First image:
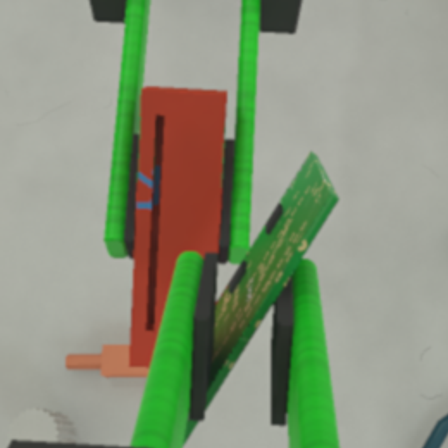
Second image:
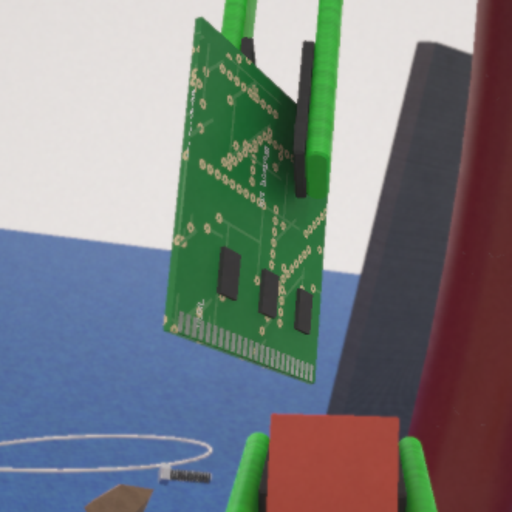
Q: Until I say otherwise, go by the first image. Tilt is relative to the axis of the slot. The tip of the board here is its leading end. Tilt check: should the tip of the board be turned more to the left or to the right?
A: left
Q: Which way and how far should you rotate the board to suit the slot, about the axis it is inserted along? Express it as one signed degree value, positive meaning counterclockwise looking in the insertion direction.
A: +28°
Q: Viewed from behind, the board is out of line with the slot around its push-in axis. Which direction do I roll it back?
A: Counterclockwise
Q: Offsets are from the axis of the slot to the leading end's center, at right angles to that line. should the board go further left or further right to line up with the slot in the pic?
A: further left
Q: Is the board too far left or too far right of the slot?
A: right
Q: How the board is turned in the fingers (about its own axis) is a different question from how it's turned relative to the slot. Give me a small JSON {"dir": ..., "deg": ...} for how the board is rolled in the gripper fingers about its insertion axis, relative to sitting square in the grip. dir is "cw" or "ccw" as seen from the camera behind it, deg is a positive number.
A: {"dir": "cw", "deg": 28}
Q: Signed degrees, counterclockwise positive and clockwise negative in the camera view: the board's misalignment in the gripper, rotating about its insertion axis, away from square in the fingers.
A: -28°
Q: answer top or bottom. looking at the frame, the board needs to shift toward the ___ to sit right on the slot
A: top
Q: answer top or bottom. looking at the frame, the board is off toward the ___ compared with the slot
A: bottom
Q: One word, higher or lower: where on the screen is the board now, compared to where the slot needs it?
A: lower
